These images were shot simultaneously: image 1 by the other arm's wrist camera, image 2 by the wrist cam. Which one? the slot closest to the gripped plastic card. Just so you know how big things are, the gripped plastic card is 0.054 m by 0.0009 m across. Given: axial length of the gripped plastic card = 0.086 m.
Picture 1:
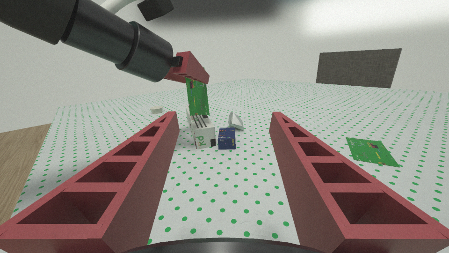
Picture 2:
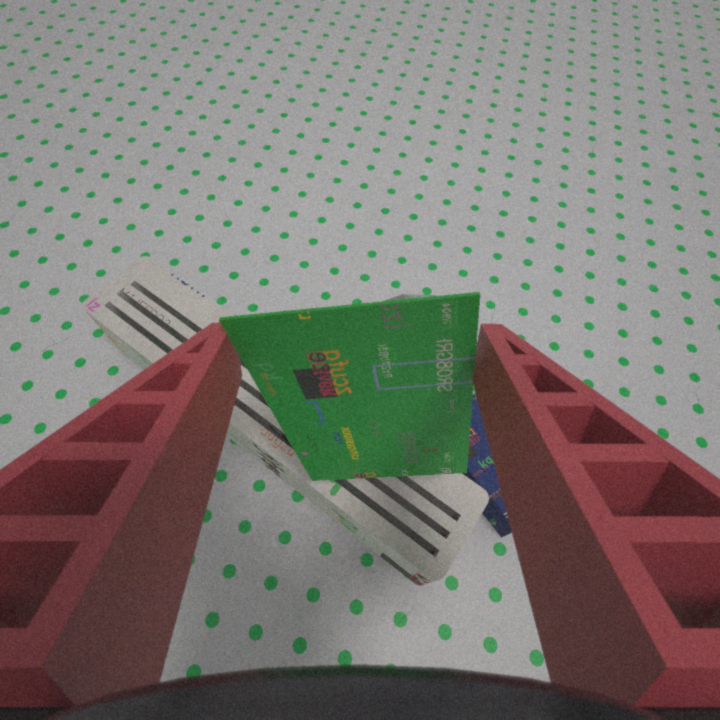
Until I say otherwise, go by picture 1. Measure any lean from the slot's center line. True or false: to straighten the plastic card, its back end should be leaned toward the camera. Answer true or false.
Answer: true
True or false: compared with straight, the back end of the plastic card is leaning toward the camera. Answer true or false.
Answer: false
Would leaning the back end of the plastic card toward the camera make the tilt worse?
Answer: No
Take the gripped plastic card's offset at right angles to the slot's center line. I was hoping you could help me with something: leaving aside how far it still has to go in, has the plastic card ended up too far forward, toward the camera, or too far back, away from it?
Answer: back
